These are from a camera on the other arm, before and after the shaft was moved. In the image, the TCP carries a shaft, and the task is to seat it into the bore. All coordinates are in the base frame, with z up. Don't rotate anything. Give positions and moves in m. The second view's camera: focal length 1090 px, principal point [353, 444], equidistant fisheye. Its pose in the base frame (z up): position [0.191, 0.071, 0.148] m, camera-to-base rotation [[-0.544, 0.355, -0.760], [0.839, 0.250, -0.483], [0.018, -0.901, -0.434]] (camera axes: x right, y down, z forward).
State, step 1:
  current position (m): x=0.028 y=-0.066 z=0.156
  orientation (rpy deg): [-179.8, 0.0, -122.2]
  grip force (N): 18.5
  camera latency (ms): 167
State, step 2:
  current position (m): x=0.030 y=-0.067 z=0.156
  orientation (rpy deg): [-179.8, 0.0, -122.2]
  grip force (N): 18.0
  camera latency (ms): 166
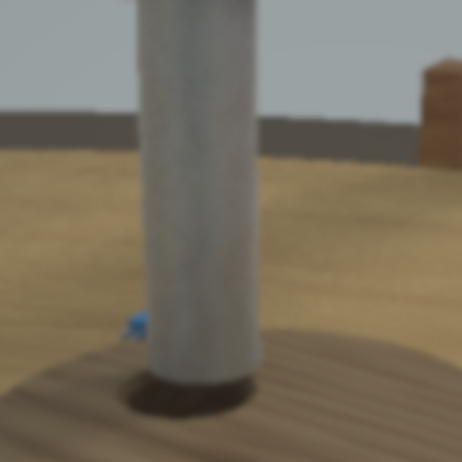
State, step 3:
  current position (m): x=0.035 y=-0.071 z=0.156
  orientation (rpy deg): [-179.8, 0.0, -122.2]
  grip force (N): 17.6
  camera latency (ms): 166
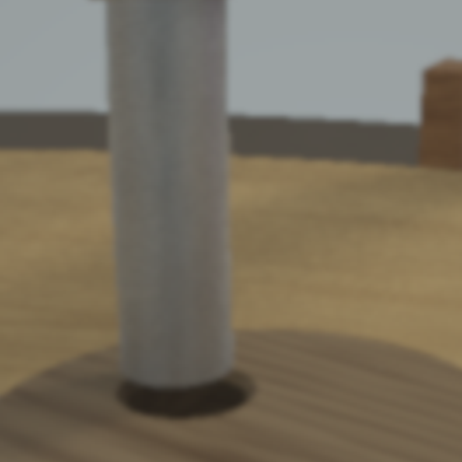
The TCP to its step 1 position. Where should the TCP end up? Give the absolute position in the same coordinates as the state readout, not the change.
x=0.028 y=-0.066 z=0.156
